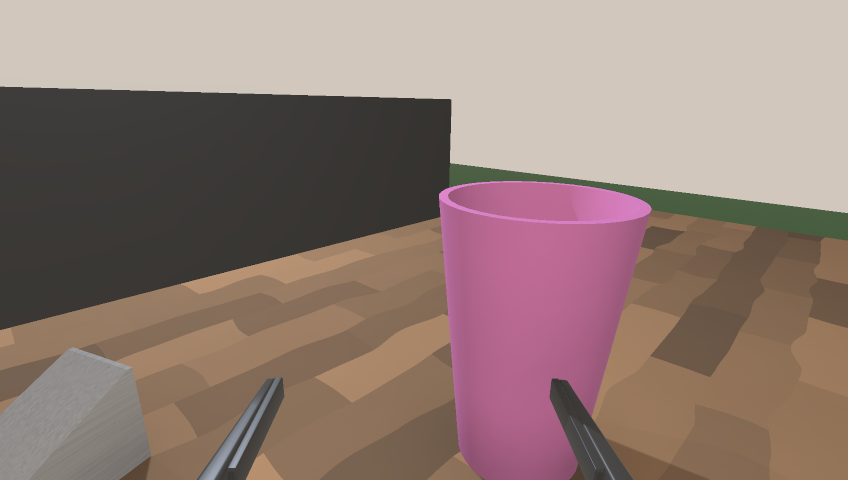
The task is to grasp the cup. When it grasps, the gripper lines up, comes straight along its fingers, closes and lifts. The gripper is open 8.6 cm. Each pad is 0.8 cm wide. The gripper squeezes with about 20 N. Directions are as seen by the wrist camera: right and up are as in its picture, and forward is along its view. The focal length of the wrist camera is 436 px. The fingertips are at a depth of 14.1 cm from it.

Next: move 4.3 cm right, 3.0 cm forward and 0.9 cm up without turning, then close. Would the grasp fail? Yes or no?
No

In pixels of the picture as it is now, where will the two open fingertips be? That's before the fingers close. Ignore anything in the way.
(417, 337) and (636, 338)

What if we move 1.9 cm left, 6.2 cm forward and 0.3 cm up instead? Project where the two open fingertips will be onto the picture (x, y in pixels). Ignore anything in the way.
(285, 335) and (471, 336)

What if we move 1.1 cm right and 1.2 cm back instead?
(308, 399) and (598, 401)

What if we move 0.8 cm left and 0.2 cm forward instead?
(260, 384) and (522, 385)

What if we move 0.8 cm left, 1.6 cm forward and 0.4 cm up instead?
(275, 361) and (514, 362)

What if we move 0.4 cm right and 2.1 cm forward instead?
(313, 367) and (544, 368)

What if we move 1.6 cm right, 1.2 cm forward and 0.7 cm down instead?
(339, 394) and (585, 395)

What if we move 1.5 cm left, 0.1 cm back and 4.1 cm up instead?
(235, 259) and (503, 261)

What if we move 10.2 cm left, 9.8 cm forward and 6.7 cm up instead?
(155, 204) and (313, 206)
